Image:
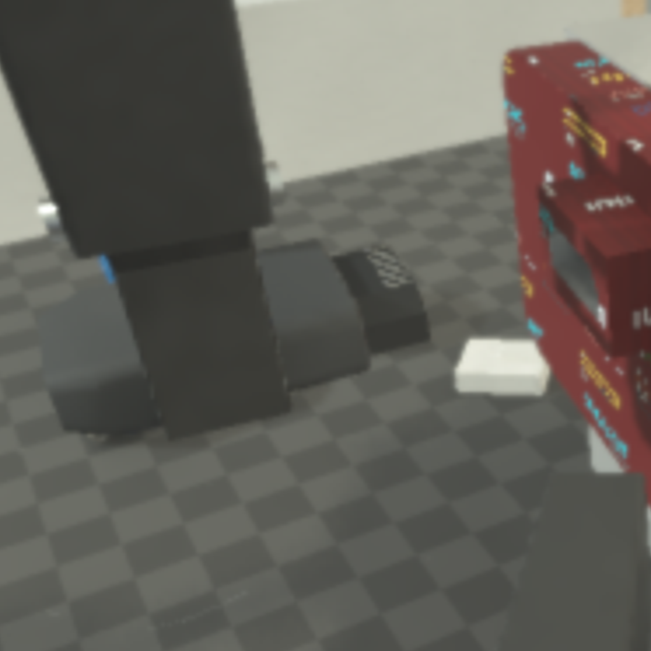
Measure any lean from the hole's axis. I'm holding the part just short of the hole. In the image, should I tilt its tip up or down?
Down
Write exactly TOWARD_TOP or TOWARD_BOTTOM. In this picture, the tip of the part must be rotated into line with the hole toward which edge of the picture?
TOWARD_BOTTOM
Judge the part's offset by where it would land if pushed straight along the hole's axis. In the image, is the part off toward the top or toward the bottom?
Top
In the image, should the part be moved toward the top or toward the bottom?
Bottom
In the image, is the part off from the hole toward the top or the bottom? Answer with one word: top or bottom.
top
